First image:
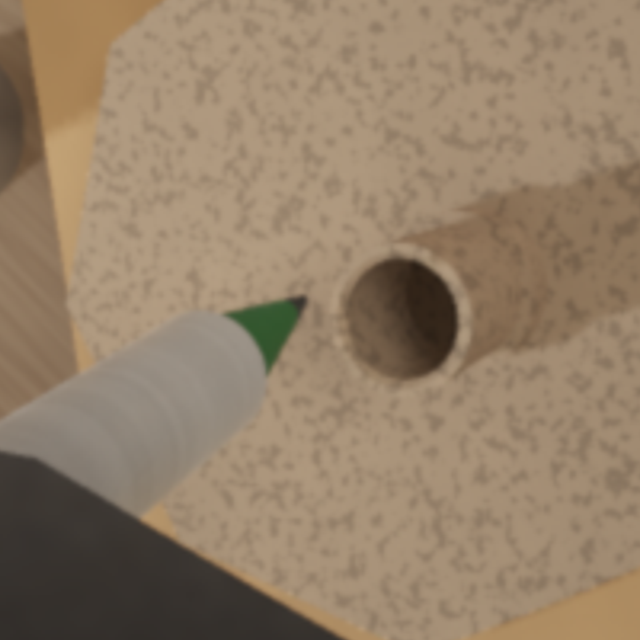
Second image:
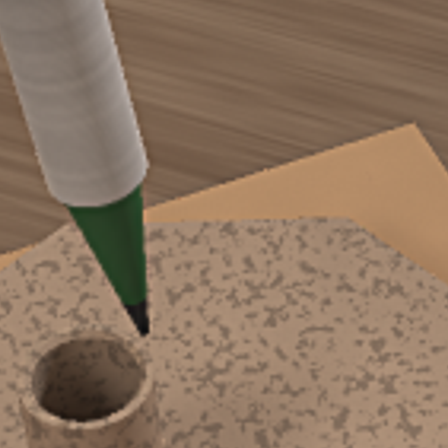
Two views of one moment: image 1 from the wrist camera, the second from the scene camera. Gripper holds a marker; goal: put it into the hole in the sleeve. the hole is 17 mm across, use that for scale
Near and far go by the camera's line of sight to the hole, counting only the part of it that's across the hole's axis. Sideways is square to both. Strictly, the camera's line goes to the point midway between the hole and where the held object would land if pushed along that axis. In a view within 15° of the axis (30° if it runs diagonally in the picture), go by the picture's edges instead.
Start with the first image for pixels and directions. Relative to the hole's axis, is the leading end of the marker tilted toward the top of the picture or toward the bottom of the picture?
Up
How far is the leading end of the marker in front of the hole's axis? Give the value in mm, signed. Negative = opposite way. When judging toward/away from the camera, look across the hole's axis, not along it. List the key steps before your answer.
The first image: leading end at (303, 299), hole at (399, 320)
The second image: leading end at (144, 332), hole at (85, 375)
Let g be the gap along the axis, d the offset away from the first image's camera, and s the offset downward in the first image
s ≈ -7.4 mm
In the first image it looks 10.5 mm out along the axis: 0.39 g + 0.92 d + 0.05 s = 10.5
In the second image it looks 5.0 mm out along the axis: 0.65 g + 0.37 d + 0.67 s = 5.0
Solving: g = 11.3 mm, d = 7.0 mm
Final answer: -7.0
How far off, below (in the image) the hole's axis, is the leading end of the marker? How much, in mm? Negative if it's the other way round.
-7.4
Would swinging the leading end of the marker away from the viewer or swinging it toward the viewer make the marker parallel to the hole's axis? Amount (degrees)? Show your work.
Leading end at (303, 299)
50 mm back along its center line: (131, 428)
If it were straight, that would be at (81, 374)
The difference has a component of 25.0 px toward the viewer
At about 8.23 px/mm, that's 25.0 / 8.23 = 3.0 mm
Its tail end leans asin(3.0 / 50) = 3° that way, so its leading end points away from the viewer
Final answer: 3° toward
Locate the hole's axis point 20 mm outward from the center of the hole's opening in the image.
(341, 347)
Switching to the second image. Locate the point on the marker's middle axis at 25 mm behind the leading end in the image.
(108, 211)
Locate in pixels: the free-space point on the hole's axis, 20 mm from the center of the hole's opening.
(72, 289)
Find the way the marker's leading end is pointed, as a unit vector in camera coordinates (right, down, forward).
[0.12, 0.69, 0.72]
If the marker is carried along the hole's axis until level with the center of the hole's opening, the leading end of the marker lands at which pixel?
(150, 381)
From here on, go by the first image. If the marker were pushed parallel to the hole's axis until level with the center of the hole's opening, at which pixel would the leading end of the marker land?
(338, 287)
